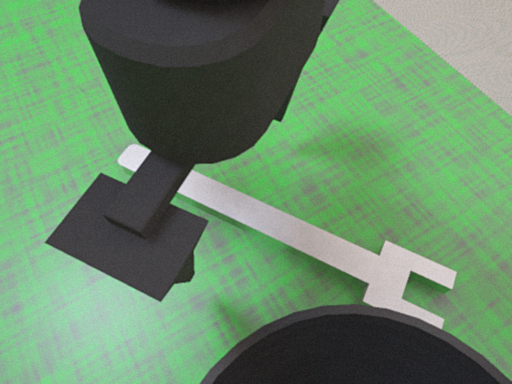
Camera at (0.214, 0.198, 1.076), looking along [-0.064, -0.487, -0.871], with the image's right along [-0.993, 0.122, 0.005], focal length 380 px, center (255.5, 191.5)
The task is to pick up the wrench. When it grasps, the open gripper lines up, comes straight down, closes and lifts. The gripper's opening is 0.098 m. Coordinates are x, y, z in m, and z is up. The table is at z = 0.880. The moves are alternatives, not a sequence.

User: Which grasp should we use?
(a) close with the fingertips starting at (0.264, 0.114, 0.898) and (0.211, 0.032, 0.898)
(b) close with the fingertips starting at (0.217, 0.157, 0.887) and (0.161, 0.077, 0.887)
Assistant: (b)

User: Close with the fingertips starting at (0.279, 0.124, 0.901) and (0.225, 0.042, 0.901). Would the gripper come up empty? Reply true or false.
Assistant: true

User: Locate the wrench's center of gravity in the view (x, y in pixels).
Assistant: (283, 230)

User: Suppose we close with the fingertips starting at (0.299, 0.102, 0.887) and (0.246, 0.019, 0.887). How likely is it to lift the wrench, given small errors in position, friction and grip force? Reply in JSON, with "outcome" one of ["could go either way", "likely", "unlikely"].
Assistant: {"outcome": "could go either way"}
